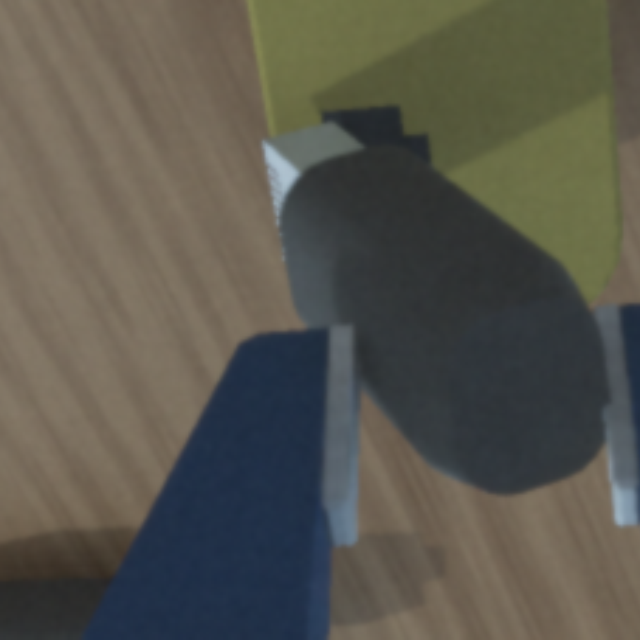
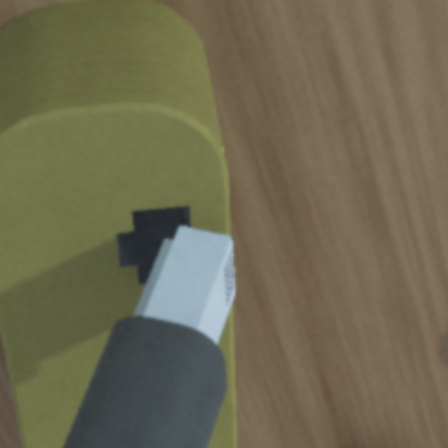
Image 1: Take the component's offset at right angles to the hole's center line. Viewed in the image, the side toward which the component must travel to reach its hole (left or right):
Right
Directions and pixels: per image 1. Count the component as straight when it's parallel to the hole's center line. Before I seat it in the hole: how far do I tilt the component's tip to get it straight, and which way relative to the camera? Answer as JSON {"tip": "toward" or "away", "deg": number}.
{"tip": "toward", "deg": 18}
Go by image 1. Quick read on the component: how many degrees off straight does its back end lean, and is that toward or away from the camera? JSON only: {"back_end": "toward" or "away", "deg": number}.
{"back_end": "toward", "deg": 18}
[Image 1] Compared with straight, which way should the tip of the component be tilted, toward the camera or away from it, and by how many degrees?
Toward the camera, 18°
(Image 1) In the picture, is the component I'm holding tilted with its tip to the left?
Yes
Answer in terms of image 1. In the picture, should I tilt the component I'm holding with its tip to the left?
No
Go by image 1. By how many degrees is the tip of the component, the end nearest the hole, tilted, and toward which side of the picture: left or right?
20° to the left
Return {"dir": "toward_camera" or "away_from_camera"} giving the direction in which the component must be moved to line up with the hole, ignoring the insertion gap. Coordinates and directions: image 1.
{"dir": "toward_camera"}
